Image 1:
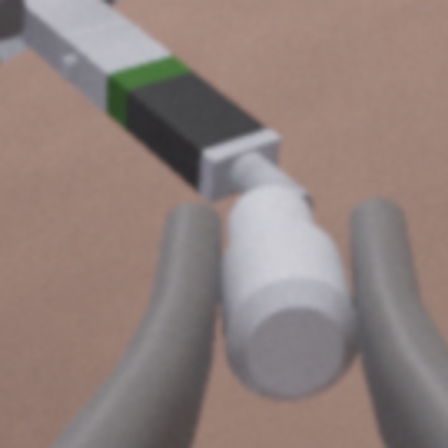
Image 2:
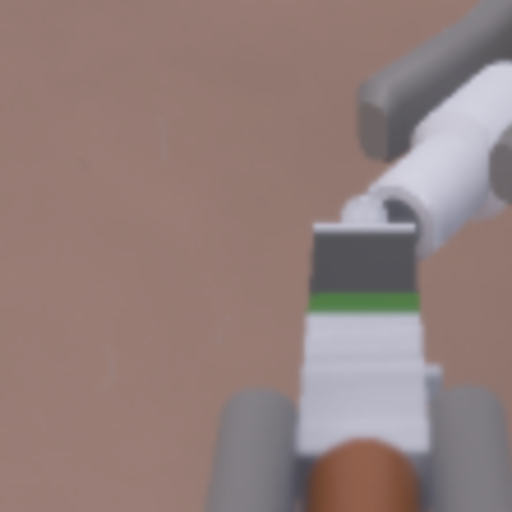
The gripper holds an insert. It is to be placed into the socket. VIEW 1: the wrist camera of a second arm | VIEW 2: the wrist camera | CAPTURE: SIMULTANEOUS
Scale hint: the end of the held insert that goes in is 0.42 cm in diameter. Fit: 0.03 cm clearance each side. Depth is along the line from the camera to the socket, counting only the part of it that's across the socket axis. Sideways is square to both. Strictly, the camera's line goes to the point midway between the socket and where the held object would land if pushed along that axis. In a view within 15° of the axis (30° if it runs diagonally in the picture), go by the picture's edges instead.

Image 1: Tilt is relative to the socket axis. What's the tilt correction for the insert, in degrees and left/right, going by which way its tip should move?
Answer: 28° left
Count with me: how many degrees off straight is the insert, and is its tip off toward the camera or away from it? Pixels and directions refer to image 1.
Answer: 20 degrees, away from the camera.
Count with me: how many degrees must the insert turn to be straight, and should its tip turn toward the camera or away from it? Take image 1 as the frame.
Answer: 20 degrees, toward the camera.
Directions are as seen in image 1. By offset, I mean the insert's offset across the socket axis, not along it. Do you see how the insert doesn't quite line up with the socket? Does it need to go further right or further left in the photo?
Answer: It needs to go further left.
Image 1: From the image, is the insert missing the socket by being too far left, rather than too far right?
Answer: No
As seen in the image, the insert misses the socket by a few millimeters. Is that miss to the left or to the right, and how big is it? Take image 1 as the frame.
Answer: To the right, 2.8 mm
